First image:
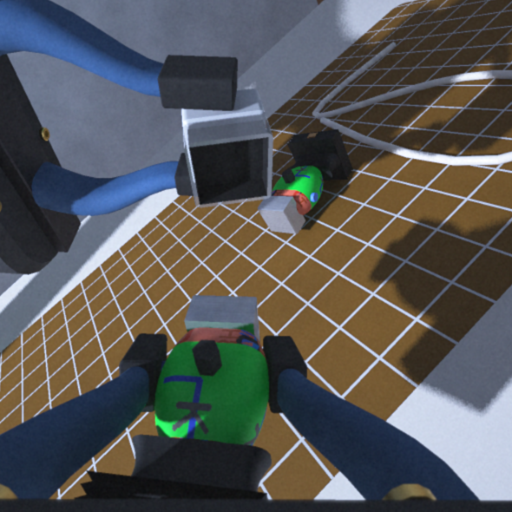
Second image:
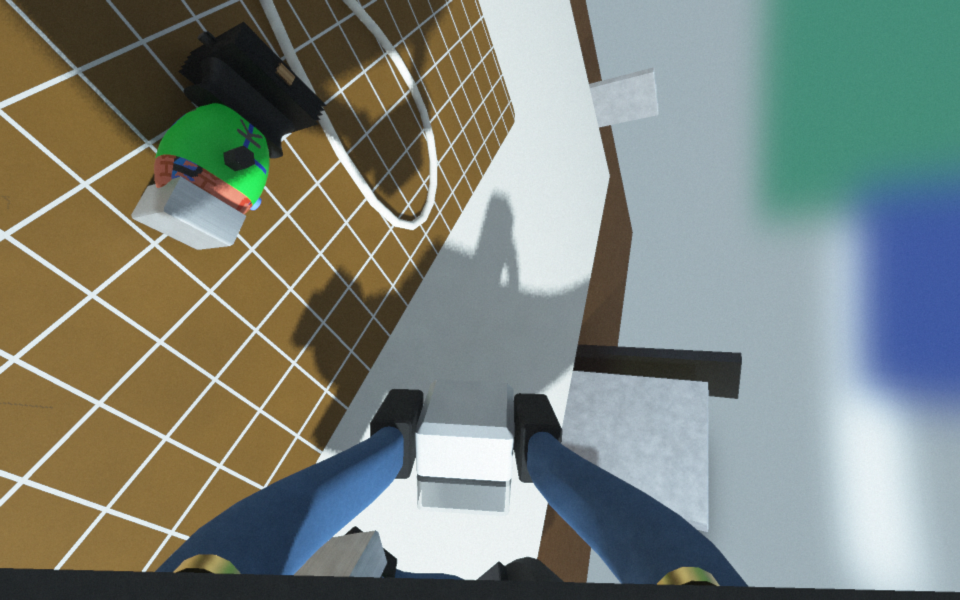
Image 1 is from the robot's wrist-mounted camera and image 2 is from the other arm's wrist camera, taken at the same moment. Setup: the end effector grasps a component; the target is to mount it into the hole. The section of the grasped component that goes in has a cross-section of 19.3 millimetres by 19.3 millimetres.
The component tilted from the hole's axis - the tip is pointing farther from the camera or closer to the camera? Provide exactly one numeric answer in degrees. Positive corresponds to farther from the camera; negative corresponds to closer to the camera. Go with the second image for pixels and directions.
18.5
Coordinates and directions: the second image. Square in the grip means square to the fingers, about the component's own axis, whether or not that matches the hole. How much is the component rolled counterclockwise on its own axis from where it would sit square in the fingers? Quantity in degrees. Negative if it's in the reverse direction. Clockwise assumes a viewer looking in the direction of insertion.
7.8
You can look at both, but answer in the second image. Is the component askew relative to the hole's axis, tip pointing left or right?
left
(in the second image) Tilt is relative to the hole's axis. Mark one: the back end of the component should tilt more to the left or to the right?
left
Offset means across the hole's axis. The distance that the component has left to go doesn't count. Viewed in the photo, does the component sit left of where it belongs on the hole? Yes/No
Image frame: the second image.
Yes
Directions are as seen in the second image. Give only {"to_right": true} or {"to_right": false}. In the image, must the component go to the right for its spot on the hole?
{"to_right": true}
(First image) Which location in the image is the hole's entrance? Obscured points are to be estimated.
(231, 173)
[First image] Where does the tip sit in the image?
(228, 317)
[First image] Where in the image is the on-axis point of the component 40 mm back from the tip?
(201, 449)
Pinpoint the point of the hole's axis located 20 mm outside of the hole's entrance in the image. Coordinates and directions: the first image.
(241, 227)
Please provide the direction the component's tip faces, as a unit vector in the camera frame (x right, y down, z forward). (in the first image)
[0.14, -0.59, 0.80]
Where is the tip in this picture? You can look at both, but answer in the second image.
(332, 557)
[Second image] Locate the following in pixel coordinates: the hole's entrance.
(466, 478)
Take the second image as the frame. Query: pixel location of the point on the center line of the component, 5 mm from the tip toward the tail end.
(337, 573)
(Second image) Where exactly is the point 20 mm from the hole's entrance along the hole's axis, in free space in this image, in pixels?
(465, 534)
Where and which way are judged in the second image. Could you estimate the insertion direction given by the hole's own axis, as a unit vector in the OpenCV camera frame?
[0.03, -0.94, -0.33]
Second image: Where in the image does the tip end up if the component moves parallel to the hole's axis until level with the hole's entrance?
(323, 487)
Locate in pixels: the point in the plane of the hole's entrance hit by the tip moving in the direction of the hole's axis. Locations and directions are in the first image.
(220, 256)
